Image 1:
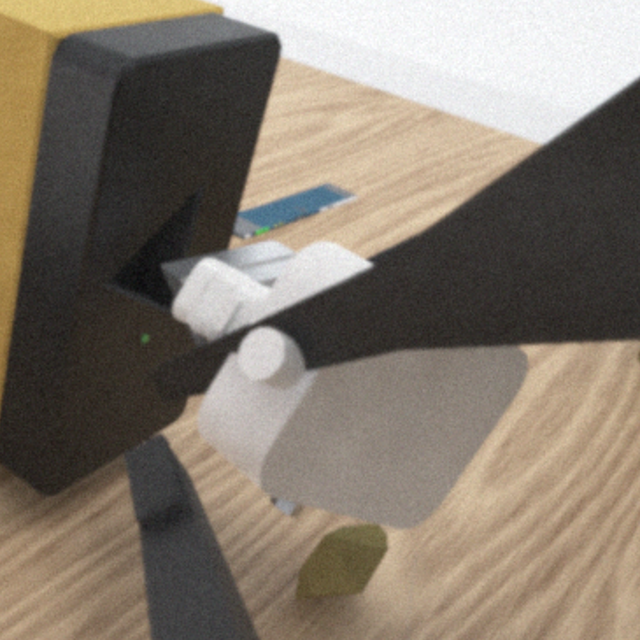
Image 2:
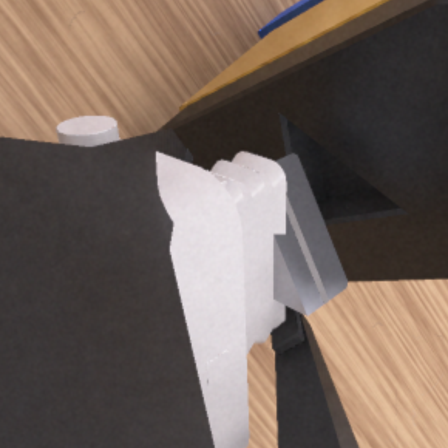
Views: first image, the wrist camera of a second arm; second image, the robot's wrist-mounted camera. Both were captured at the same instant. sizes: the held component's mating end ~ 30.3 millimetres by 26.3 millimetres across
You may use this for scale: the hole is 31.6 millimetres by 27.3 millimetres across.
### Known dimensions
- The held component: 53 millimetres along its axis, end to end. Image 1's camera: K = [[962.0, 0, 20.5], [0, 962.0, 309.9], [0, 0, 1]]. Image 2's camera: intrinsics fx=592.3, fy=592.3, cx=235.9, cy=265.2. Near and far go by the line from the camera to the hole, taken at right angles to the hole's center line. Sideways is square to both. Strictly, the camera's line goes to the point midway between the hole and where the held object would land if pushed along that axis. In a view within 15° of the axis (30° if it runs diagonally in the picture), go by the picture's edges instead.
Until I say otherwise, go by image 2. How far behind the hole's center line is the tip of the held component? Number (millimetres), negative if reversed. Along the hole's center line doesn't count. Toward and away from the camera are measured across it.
1

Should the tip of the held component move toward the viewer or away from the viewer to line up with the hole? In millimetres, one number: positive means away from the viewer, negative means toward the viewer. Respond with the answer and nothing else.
-1

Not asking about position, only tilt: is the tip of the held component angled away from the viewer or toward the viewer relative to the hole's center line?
away

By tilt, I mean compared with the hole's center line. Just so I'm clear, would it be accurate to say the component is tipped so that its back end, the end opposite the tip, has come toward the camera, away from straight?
Yes

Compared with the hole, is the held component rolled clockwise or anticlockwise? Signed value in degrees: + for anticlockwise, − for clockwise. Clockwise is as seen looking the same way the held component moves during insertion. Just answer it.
-27.3

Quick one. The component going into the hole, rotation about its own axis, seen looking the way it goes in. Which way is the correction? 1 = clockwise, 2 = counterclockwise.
2

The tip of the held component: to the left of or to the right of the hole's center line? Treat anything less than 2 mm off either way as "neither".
neither

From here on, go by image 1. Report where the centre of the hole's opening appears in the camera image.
(162, 261)

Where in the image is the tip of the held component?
(210, 287)

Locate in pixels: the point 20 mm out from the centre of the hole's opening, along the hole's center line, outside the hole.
(237, 301)

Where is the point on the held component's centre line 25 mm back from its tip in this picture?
(290, 342)

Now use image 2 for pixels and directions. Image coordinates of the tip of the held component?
(296, 226)

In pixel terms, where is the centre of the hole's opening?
(325, 187)

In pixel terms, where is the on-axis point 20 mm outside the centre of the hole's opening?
(275, 243)

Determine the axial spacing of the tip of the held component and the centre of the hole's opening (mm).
12

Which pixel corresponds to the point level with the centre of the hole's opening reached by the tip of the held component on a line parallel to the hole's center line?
(326, 193)

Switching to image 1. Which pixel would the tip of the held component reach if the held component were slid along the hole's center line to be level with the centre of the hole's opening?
(165, 263)

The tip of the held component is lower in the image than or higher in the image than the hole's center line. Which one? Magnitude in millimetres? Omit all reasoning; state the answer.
0 mm
